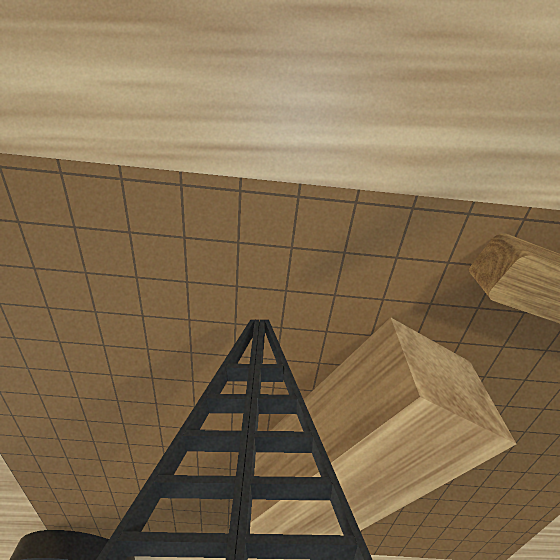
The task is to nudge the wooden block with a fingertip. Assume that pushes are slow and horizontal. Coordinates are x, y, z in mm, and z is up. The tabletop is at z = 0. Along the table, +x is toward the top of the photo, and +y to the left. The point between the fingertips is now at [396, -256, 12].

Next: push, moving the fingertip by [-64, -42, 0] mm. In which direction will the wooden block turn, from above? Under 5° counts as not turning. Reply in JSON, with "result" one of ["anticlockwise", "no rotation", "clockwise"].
{"result": "clockwise"}

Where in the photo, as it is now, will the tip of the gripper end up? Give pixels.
[354, 430]

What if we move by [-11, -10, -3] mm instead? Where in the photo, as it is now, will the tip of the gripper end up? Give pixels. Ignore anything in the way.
[285, 342]

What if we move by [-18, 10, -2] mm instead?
[237, 356]

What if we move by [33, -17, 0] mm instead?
[311, 246]

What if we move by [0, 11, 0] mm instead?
[229, 325]
